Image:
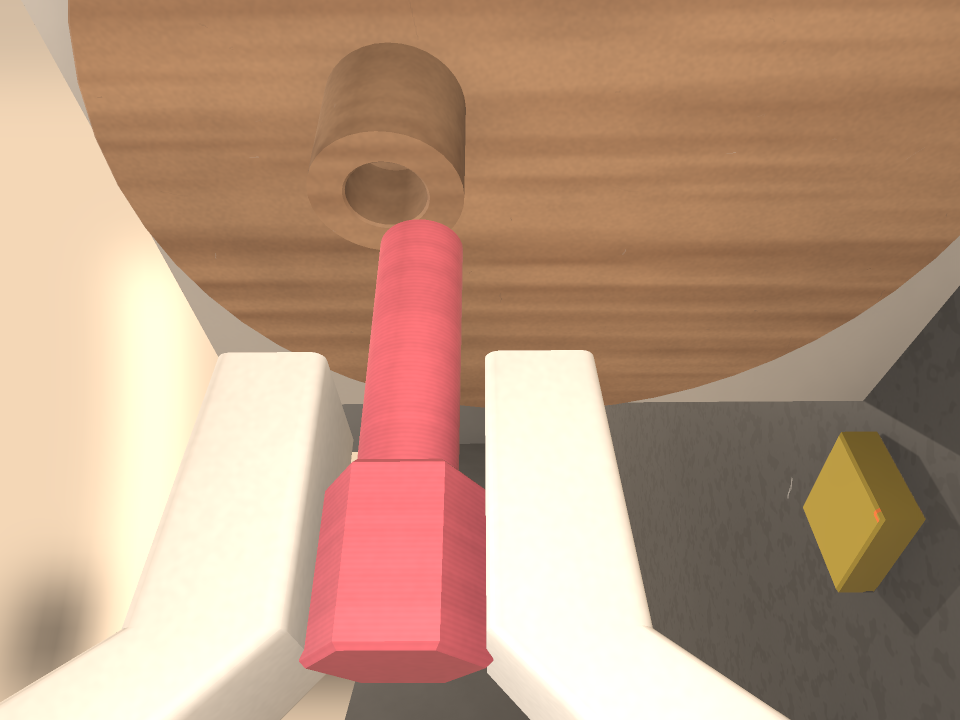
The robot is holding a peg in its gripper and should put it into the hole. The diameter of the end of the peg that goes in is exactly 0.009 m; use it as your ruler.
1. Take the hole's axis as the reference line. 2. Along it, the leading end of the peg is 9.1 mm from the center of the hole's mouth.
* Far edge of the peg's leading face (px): [419, 263]
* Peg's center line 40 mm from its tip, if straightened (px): [399, 613]
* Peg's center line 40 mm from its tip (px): [398, 613]
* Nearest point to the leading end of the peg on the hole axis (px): [380, 252]
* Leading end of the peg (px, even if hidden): [422, 242]
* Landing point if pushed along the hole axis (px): [425, 186]
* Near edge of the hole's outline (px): [387, 164]
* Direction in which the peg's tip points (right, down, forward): [0.00, -0.82, 0.57]
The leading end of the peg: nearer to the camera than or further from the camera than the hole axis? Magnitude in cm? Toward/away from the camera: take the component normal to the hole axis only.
Nearer, 0.23 cm
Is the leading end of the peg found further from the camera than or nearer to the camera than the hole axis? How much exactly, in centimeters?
Nearer, 0.23 cm
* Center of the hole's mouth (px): [386, 196]
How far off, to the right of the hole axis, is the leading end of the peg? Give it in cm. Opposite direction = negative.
0.46
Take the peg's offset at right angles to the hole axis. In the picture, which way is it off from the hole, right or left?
right
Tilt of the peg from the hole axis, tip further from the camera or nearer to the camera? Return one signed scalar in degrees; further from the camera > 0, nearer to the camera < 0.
0
